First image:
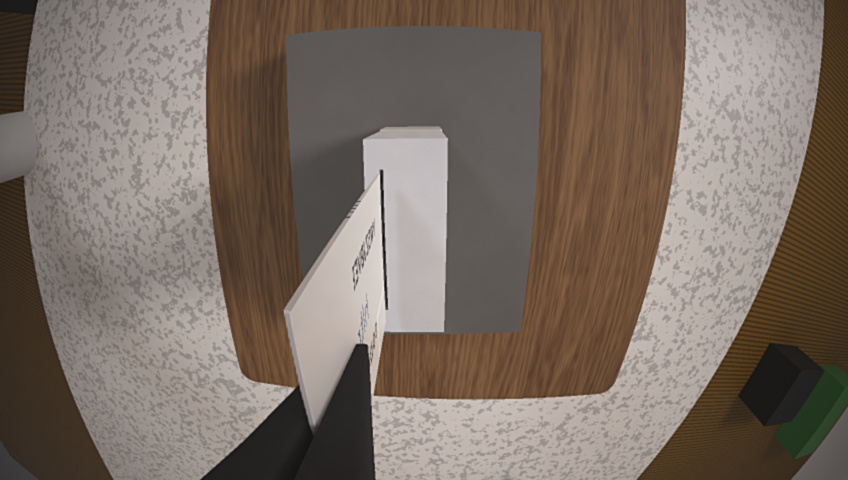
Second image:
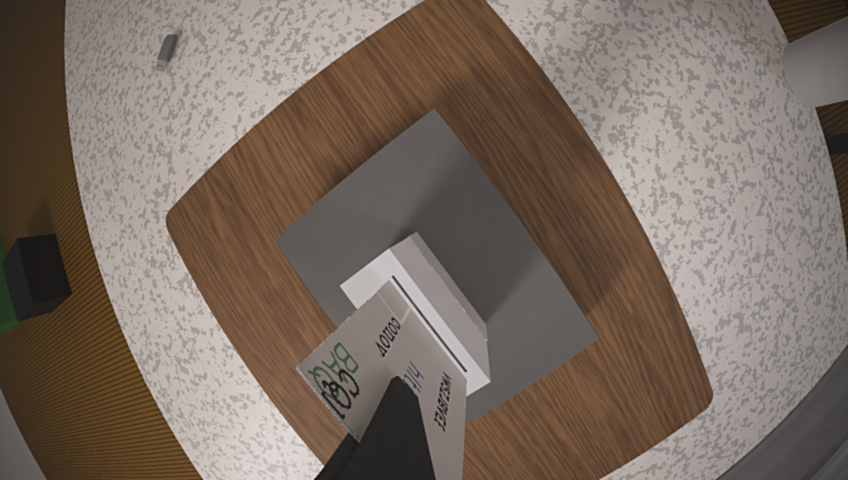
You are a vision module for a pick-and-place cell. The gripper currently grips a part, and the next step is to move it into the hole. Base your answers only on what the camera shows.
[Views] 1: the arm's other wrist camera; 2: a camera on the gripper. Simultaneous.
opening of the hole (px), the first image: [383, 244]
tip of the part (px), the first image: [381, 252]
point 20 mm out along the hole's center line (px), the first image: [377, 266]
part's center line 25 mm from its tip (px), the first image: [371, 285]
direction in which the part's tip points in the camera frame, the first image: [0.00, -0.33, 0.94]
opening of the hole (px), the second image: [430, 325]
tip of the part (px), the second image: [428, 332]
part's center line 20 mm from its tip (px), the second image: [422, 350]
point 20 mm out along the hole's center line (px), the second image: [424, 342]
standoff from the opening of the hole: 8 mm
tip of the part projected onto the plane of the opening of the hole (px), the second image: [430, 325]
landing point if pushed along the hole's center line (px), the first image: [383, 244]
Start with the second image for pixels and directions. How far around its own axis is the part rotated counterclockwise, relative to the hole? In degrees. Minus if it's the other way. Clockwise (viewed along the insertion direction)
0.0
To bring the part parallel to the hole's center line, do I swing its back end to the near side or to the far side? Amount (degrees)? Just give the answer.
0.0°
